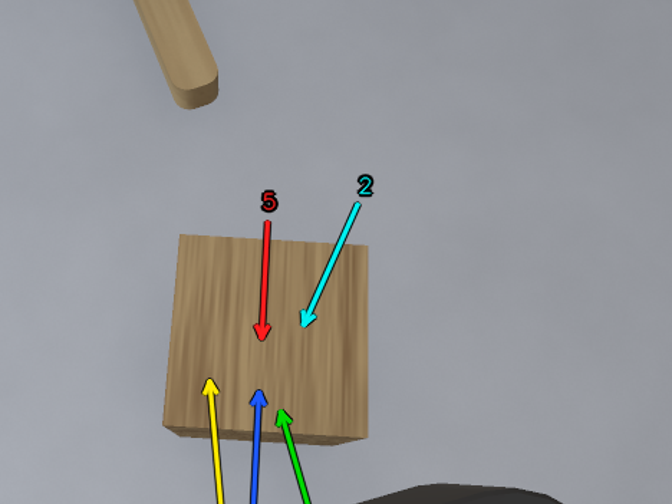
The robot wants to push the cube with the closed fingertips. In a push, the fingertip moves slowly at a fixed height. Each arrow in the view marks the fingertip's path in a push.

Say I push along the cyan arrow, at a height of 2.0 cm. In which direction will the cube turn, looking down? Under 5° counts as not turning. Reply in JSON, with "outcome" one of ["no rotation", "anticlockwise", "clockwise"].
{"outcome": "clockwise"}
